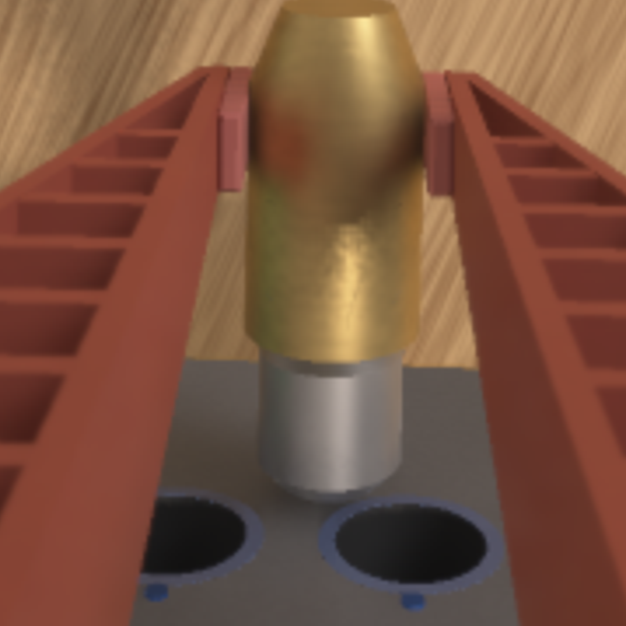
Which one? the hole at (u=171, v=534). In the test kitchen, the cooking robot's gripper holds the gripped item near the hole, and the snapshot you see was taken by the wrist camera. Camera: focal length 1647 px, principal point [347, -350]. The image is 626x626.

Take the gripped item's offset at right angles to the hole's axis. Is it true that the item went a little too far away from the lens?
Yes
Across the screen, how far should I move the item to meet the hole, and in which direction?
14.1 mm to the left
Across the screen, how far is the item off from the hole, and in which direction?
14.1 mm to the right
